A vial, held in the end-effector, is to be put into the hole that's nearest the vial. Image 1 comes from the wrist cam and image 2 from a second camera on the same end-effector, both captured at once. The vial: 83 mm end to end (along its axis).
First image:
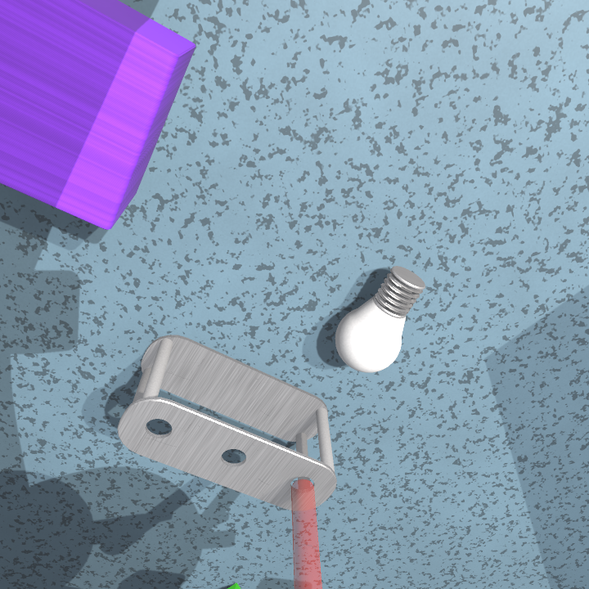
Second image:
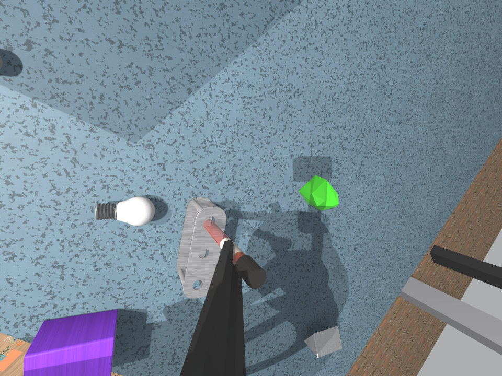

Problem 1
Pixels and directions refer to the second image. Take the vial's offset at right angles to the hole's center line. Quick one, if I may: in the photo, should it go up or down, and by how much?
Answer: Up, 1.0 mm

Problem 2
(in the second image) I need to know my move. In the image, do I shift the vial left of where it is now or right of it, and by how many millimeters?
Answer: Right of it, 2.3 mm
